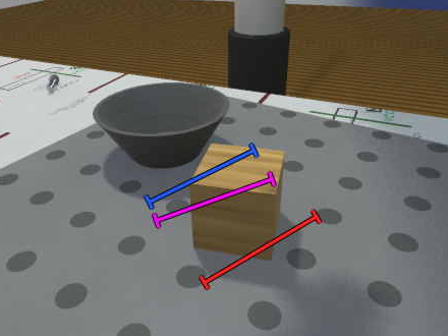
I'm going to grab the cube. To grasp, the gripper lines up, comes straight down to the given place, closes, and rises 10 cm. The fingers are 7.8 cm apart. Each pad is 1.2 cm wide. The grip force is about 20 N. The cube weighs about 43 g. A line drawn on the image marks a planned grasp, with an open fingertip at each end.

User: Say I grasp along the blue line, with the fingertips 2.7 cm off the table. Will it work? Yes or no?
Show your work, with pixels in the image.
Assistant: Open fingertips: (149, 202) and (253, 150)
Way in: clear.
The fingers overlap it by 1.5 cm from their tips.
They meet a corner or a slope.
That's too steep for friction to hold.
Answer: No
